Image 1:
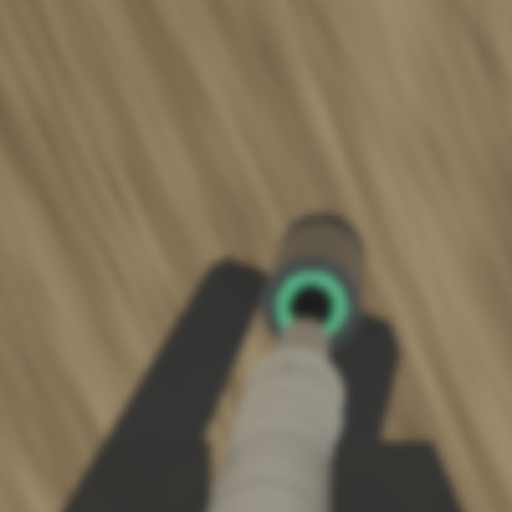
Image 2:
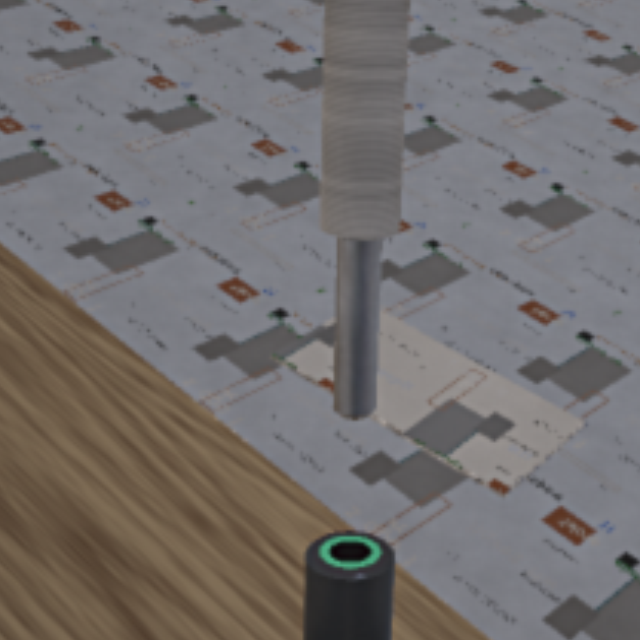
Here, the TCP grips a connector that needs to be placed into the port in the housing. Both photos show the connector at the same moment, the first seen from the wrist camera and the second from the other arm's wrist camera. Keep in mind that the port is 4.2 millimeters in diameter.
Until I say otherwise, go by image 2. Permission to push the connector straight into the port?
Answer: Yes. It's lined up and straight, so guide it straight in.
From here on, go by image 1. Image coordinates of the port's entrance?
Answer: (311,306)
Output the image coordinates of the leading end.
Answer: (304,342)
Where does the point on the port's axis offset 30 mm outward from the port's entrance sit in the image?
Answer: (295,387)
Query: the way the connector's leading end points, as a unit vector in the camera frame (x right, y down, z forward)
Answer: [-0.06, 0.00, 1.00]
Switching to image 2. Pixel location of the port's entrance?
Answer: (350,551)
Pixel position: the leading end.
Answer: (354,413)
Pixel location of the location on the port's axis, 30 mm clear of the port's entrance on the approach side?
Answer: (359,260)
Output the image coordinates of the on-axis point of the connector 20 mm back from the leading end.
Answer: (360,206)
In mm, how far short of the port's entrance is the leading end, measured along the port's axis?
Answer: 15 mm
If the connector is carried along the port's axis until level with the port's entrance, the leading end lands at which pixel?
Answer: (350,551)
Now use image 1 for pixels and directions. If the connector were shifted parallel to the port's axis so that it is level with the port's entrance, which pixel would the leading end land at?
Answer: (311,305)
